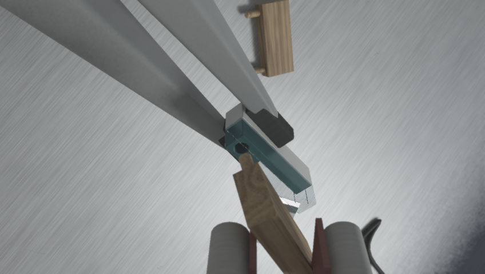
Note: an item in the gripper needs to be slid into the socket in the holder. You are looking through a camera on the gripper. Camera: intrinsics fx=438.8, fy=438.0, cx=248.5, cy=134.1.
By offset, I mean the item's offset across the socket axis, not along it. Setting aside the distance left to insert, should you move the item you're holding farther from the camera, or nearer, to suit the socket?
Farther

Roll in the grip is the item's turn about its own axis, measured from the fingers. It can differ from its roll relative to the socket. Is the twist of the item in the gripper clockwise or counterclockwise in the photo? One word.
counterclockwise

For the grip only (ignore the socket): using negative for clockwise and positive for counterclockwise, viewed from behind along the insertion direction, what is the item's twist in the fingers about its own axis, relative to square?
23°

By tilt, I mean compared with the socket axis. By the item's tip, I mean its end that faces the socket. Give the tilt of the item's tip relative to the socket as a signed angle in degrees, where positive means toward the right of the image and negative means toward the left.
-11°

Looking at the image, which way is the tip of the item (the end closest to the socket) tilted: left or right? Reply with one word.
left

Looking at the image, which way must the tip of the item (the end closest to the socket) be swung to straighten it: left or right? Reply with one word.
right

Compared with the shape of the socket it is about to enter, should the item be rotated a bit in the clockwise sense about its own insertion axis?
No

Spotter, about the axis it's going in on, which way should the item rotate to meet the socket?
Counterclockwise

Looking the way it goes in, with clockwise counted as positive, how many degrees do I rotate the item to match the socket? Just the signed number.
-15

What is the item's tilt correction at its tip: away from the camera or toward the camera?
The tip needs 4° away from the camera.

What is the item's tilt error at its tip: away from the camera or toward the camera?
The tip is off by 4° toward the camera.

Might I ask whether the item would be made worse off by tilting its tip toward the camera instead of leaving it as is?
Yes

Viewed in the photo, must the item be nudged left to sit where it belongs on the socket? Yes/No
No

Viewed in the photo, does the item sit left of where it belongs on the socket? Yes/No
Yes
